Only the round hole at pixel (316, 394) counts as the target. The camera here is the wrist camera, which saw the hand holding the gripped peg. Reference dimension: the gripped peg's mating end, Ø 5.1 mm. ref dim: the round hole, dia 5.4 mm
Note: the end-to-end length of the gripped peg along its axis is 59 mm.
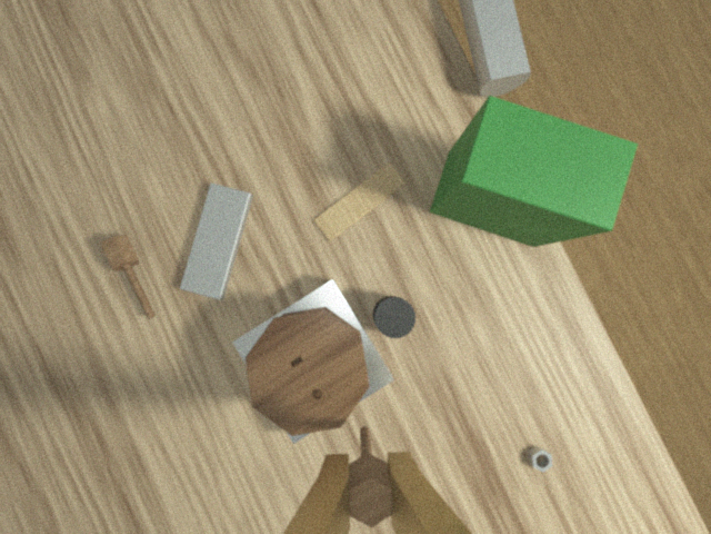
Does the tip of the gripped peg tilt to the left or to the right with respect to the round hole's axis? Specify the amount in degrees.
Left, 1°
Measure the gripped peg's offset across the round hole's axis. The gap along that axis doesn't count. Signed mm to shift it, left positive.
28.4 mm
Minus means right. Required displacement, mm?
28.4 mm
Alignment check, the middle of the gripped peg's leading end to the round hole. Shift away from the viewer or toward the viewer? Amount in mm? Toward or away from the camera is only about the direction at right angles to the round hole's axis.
Toward, 14.0 mm
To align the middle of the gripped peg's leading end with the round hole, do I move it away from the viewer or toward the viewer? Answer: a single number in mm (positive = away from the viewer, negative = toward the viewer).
-14.0
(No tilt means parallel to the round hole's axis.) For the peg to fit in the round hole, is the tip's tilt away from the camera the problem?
No
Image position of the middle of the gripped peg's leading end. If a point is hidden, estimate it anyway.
[364, 431]
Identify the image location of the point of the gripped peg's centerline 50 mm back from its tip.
[369, 488]
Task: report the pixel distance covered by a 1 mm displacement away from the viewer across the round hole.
1.8
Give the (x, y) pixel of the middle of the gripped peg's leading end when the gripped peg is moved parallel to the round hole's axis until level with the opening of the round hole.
[364, 425]
